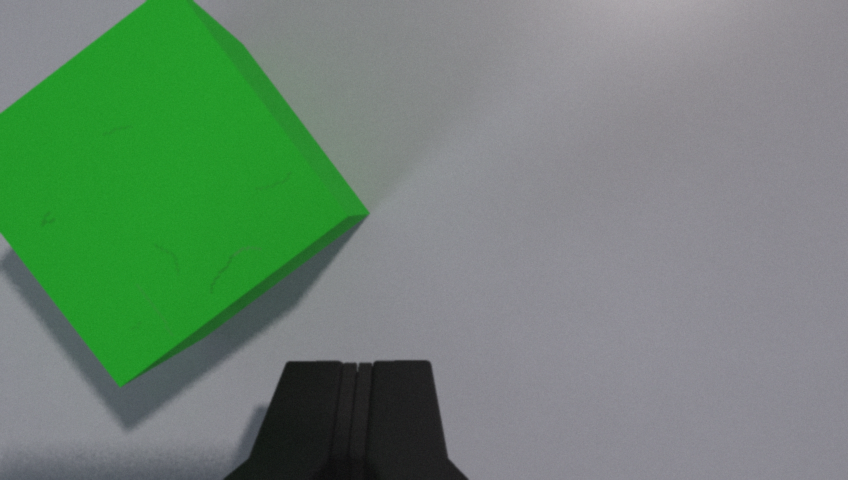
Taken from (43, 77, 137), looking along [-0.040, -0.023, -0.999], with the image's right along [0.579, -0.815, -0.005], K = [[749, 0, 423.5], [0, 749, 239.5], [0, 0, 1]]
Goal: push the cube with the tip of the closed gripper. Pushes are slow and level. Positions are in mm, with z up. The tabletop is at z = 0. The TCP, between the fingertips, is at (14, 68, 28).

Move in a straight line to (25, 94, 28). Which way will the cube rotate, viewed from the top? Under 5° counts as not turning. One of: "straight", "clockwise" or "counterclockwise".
counterclockwise
